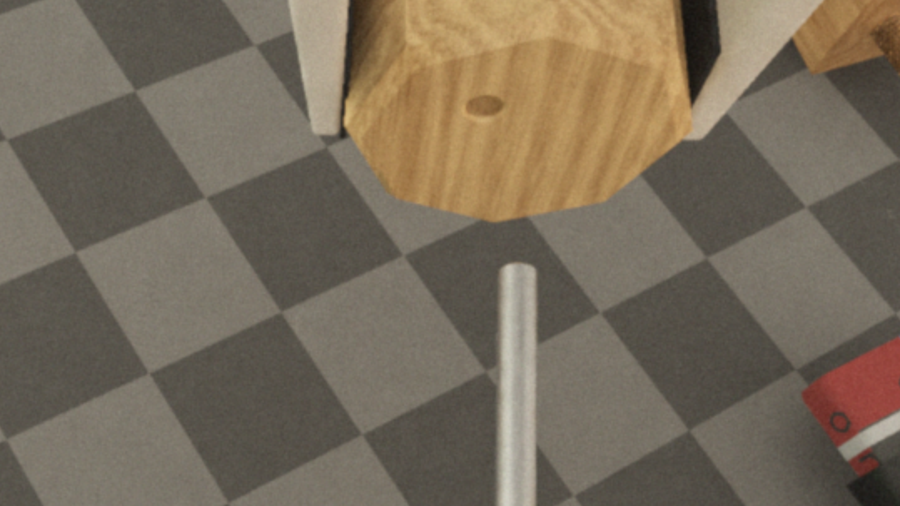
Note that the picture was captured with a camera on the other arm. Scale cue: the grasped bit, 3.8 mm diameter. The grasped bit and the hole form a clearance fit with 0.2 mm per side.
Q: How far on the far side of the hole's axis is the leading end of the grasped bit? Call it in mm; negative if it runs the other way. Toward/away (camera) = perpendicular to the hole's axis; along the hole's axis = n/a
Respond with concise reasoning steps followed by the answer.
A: Leading end at (517, 269), hole at (484, 109)
Gap along the axis ≈ 23.4 mm
Pushed straight in, it lands at (510, 75)
Its miss has a component of 31.7 px toward the camera
Scale that way ≈ 5.61 px/mm
Offset = 31.7 / 5.61 = 5.7 mm
Final answer: -5.7

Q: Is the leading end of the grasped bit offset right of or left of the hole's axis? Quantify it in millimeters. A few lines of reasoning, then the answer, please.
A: Leading end at (517, 269), hole at (484, 109)
Gap along the axis ≈ 23.4 mm
Pushed straight in, it lands at (510, 75)
Its miss has a component of 26.7 px right
Scale that way ≈ 9.4 px/mm
Offset = 26.7 / 9.4 = 2.8 mm
Final answer: Right, 2.8 mm

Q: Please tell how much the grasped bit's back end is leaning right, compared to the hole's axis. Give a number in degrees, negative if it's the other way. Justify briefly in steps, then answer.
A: Leading end at (517, 269)
20 mm back along its center line: (515, 456)
If it were straight, that would be at (524, 457)
The difference has a component of 8.5 px left
At about 10.84 px/mm, that's 8.5 / 10.84 = 0.8 mm
Its back end leans asin(0.8 / 20) = 2° that way, so its leading end points right
Final answer: -2

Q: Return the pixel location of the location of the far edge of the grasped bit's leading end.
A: (517, 278)

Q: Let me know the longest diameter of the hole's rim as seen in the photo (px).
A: 38 px

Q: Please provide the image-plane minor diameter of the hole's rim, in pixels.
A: 22 px

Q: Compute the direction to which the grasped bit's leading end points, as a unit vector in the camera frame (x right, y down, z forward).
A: [0.09, -0.94, 0.34]

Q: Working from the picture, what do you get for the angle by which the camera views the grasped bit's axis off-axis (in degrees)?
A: 61°
